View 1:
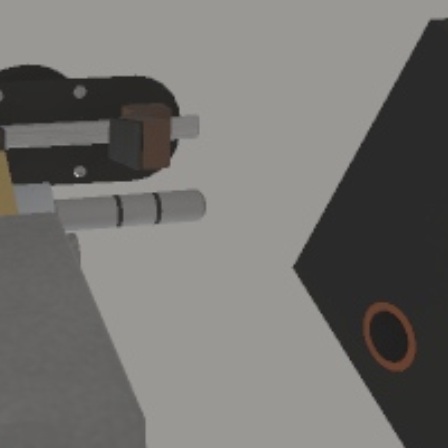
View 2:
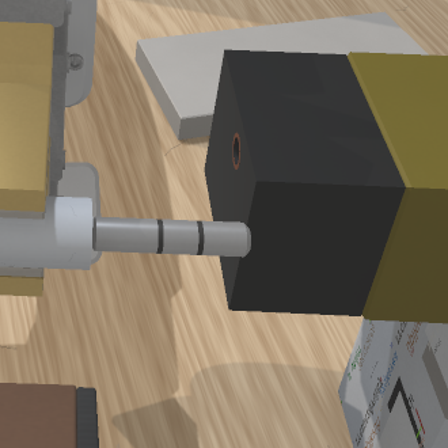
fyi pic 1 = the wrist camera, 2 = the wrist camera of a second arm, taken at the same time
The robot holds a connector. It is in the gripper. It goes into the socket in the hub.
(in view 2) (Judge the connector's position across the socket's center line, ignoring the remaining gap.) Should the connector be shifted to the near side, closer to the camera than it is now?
No
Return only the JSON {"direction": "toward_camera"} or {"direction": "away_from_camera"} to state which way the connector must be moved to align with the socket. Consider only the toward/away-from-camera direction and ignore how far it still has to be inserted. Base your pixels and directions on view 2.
{"direction": "away_from_camera"}
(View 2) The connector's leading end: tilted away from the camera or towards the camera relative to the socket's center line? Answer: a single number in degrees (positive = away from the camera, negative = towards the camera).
1
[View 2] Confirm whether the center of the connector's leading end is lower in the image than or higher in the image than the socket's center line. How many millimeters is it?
Lower, 18.3 mm
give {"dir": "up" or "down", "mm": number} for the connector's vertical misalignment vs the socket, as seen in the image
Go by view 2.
{"dir": "down", "mm": 18.3}
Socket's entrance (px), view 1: (388, 336)
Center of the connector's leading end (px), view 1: (201, 204)
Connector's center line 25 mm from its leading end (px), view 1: (75, 214)
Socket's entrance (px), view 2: (236, 151)
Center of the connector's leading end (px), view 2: (248, 239)
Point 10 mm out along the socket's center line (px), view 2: (194, 149)
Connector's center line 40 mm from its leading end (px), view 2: (37, 231)
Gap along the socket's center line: 6.1 mm
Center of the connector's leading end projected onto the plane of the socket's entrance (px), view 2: (280, 241)
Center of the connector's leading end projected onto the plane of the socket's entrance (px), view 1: (231, 202)
